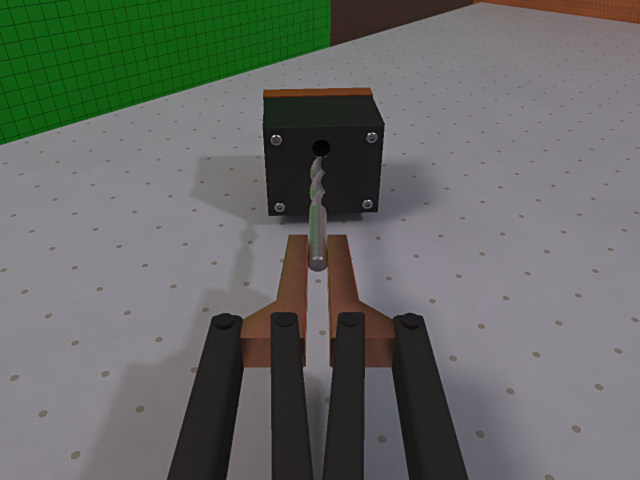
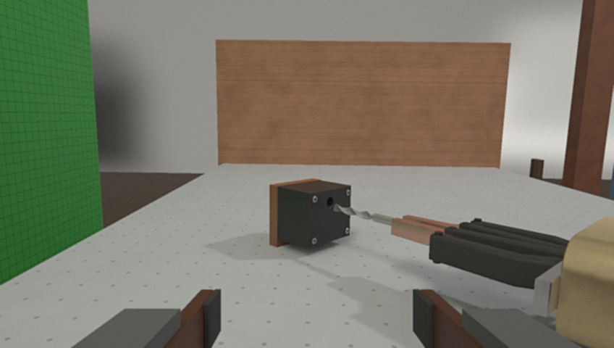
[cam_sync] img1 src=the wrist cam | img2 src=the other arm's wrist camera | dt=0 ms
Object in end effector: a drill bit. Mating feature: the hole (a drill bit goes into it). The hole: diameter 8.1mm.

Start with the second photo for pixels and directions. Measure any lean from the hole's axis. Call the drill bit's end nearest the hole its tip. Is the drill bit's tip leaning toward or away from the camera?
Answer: It's leaning away from the camera.
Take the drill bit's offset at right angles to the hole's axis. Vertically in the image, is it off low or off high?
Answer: Low
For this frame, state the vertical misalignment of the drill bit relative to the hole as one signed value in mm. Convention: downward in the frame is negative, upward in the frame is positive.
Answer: -3 mm
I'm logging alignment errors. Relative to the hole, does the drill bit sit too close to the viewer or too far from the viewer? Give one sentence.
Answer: It sits too close to the viewer.
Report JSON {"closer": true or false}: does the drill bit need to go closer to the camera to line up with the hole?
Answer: {"closer": false}
